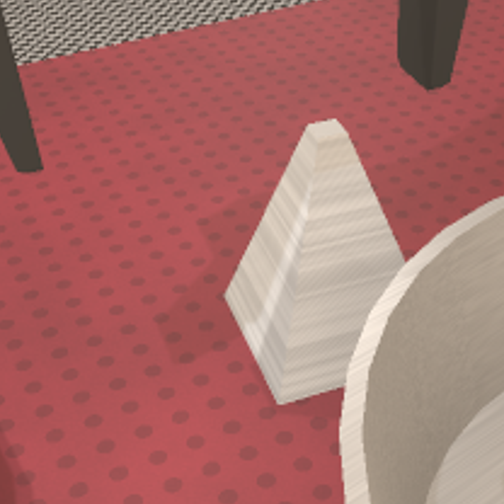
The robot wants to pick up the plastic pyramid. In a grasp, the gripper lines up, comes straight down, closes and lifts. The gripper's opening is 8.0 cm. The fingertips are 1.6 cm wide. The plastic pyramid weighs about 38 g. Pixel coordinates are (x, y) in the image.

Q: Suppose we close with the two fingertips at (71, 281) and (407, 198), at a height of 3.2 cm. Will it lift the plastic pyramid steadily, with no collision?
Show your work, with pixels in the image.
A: Way in: clear.
The fingers overlap it by 2.4 cm from their tips.
Width at the pads: 2.2 cm
Once gripped, the pads press on it about 20° from head-on.
Weight: about 38 g
Center of mass: (330, 273), 0.1 cm horizontally from the middle of where it's gripped
The pads can hold that.
Answer: Yes.
